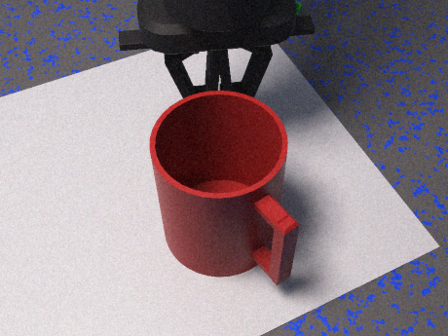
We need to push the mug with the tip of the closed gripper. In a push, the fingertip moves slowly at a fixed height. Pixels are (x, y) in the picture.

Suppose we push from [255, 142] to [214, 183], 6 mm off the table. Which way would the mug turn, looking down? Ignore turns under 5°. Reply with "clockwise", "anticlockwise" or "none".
anticlockwise
